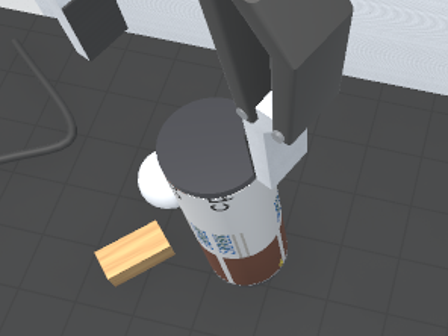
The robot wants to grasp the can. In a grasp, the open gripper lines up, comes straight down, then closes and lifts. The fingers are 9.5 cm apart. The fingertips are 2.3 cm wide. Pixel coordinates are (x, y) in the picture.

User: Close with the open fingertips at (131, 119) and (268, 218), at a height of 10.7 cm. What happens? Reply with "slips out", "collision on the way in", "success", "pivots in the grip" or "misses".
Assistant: success
